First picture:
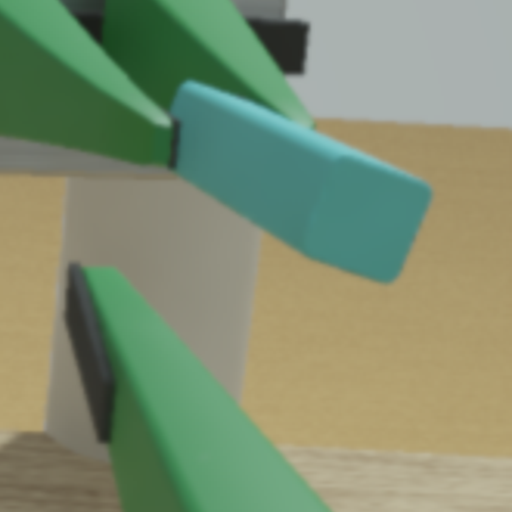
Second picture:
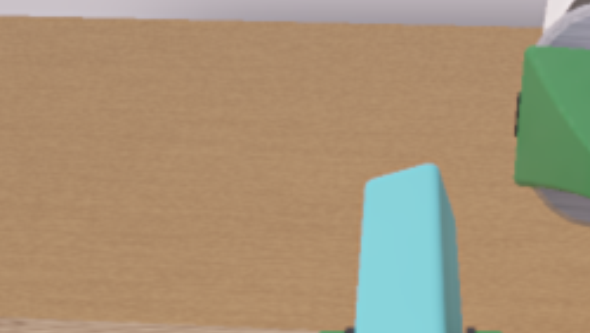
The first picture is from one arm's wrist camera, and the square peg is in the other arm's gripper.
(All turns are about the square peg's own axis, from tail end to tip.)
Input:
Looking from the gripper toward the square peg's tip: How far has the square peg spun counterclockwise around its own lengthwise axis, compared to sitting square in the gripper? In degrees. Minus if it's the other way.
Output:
+17
